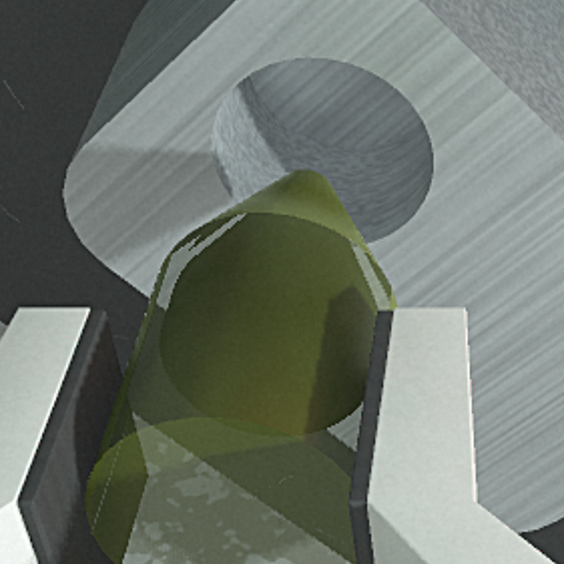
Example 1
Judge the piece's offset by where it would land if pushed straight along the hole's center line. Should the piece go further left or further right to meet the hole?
right
